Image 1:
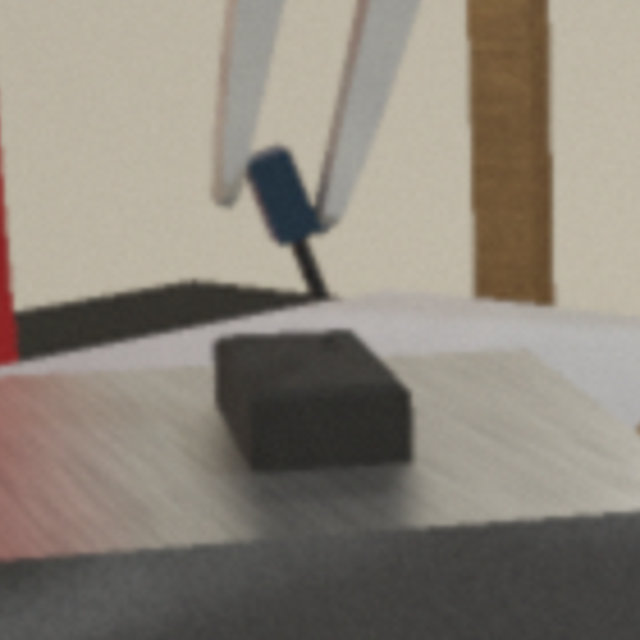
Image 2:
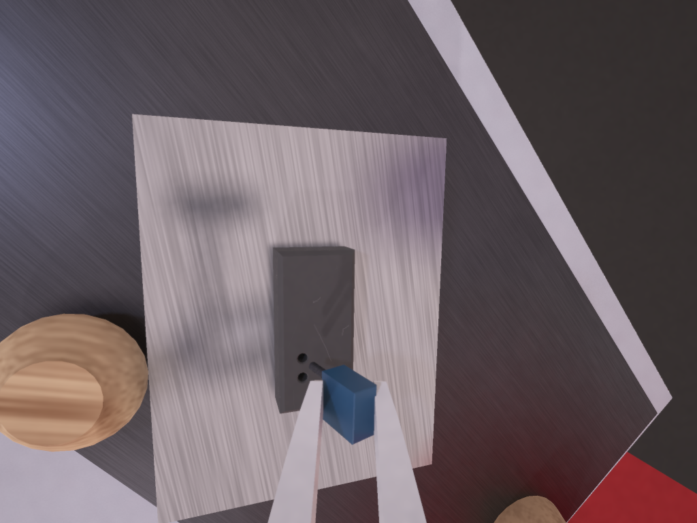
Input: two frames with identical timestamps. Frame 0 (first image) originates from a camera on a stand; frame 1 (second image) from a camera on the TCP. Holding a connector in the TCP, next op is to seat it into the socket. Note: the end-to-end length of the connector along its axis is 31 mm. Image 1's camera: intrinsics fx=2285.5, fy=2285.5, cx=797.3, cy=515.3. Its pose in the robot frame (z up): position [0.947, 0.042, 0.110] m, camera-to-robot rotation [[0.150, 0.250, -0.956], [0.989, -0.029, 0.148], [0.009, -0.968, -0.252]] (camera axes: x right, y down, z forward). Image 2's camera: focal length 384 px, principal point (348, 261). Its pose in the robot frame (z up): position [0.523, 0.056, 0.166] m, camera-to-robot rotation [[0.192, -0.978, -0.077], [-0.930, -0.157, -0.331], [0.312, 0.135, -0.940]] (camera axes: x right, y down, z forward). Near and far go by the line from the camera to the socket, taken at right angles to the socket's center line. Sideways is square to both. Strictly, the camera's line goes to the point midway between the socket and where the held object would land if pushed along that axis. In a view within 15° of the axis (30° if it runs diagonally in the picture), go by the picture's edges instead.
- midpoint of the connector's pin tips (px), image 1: (319, 295)
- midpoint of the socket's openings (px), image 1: (327, 344)
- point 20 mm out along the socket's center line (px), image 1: (323, 248)
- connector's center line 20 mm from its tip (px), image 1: (283, 204)
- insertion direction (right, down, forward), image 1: [-0.01, 0.97, 0.25]
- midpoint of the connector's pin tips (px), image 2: (312, 376)
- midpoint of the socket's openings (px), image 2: (302, 368)
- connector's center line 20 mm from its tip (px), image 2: (344, 399)
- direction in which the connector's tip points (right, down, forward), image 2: [-0.60, -0.15, 0.79]
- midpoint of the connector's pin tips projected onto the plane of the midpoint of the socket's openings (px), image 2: (306, 365)
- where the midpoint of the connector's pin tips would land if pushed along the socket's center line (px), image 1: (321, 345)
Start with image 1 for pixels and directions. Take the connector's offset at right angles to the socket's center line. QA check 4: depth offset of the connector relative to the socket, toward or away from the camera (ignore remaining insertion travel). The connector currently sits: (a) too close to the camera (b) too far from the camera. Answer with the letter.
a
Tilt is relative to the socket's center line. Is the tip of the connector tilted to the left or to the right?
The tip is tilted to the right.
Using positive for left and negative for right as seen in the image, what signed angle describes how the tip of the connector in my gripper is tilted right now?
-19°
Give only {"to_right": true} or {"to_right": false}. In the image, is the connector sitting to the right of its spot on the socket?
{"to_right": false}
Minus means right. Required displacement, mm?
-1.2 mm
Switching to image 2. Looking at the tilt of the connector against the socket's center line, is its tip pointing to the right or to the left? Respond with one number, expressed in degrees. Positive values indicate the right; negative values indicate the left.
-16
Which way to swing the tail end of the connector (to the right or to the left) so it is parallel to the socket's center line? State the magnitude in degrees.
16 deg left
